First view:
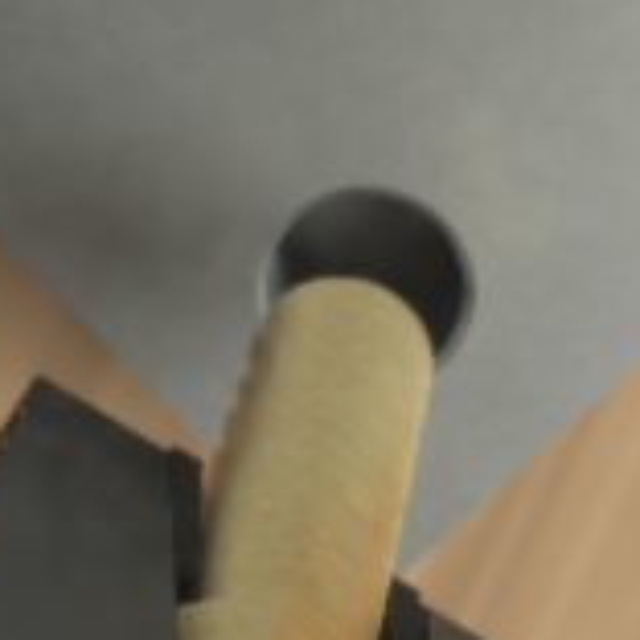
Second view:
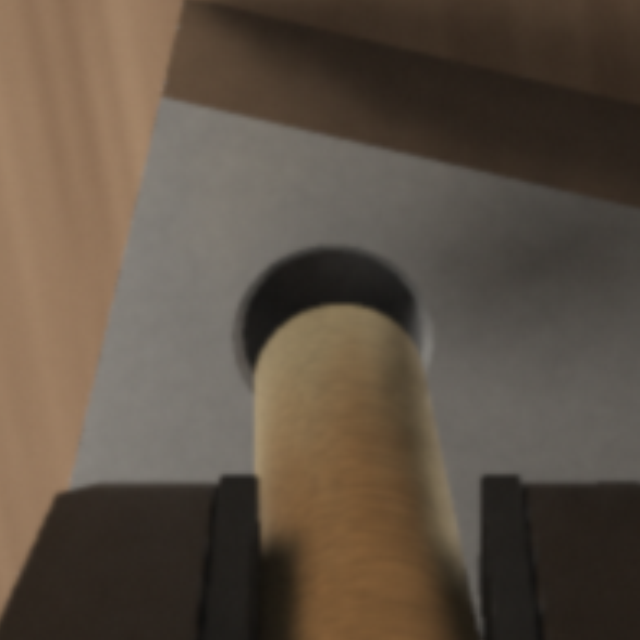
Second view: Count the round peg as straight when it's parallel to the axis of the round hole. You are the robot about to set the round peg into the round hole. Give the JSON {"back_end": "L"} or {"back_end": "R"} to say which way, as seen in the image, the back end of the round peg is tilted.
{"back_end": "R"}

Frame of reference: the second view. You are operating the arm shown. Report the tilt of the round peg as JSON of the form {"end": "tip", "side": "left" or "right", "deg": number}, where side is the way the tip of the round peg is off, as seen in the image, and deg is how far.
{"end": "tip", "side": "left", "deg": 2}

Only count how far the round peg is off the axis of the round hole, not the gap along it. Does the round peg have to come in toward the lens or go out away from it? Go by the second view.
out

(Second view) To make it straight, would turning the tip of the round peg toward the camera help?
Yes
